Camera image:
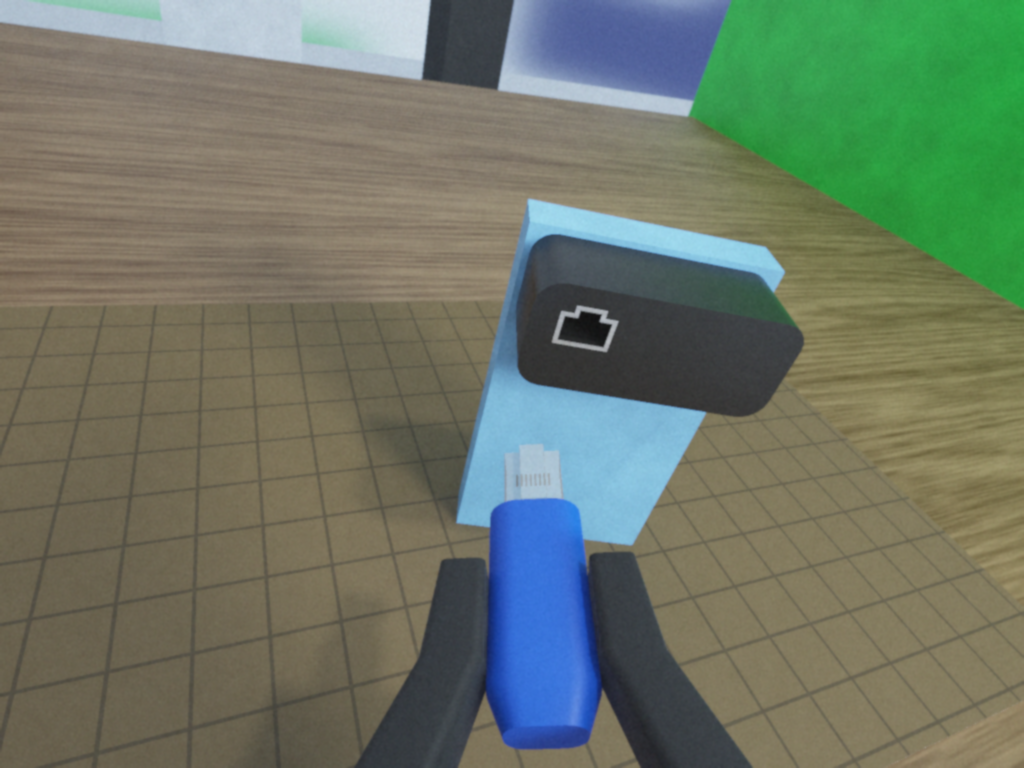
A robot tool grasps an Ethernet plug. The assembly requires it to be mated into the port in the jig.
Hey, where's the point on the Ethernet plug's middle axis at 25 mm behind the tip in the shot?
(537, 560)
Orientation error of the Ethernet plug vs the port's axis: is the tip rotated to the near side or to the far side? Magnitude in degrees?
0.0°
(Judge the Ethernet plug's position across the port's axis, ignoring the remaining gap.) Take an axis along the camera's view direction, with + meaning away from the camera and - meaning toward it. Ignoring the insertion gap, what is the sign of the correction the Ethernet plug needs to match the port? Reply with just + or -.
-
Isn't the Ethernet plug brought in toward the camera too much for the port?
No
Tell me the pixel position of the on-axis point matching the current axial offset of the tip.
(601, 417)
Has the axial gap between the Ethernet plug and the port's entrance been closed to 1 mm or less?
no
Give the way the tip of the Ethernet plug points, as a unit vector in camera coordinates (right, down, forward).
[0.00, -0.63, 0.78]
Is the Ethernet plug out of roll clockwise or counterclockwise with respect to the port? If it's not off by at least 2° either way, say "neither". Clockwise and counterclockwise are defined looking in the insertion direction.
counterclockwise
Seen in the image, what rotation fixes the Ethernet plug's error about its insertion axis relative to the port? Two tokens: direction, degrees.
clockwise 15.3
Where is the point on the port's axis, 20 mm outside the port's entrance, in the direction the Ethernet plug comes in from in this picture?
(594, 382)
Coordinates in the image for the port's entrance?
(584, 331)
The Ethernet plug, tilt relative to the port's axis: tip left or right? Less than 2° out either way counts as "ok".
ok
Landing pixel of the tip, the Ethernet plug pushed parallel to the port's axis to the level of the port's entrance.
(527, 373)
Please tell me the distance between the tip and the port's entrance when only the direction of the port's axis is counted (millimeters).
31.6
